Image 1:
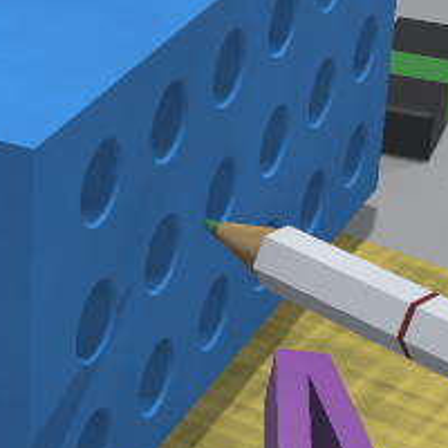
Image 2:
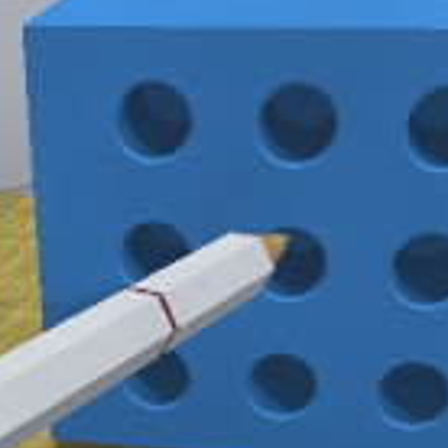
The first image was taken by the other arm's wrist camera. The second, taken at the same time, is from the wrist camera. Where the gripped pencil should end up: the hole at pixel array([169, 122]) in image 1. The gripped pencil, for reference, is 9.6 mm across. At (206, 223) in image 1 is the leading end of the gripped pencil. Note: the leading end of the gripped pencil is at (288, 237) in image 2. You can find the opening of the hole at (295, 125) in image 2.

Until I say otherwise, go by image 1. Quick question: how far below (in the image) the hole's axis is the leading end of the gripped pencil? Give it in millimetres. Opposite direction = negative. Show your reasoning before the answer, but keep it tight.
Leading end at (206, 223), hole at (169, 122)
Gap along the axis ≈ 6.5 mm
Pushed straight in, it lands at (166, 212)
Its miss has a component of 88.8 px down in the image
Scale that way ≈ 6.84 px/mm
Offset = 88.8 / 6.84 = 13.0 mm
Answer: 13.0

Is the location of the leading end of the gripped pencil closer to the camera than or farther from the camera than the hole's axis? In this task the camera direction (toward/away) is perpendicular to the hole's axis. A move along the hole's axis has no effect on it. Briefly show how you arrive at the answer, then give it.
Image 1: leading end at (206, 223), hole at (169, 122)
Image 2: leading end at (288, 237), hole at (295, 125)
Let g be the gap along the axis, d the offset away from image 1's camera, and s the offset downward in image 1
s ≈ 13.0 mm
In image 1 it looks 8.7 mm out along the axis: 0.93 g + 0.36 d - 0.01 s = 8.7
In image 2 it looks 4.3 mm across the axis (right is positive): 0.97 d - 0.24 s = 4.3
Solving: g = 6.5 mm, d = 7.6 mm
Answer: Farther

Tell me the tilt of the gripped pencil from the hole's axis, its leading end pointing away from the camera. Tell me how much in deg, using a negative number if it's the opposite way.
20

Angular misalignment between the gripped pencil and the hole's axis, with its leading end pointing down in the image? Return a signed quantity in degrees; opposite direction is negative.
-8
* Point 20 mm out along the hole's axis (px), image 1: (298, 153)
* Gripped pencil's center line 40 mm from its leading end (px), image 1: (417, 323)
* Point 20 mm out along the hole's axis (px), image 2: (282, 165)
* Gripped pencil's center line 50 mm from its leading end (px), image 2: (103, 345)
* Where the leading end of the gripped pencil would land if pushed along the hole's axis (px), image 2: (292, 223)
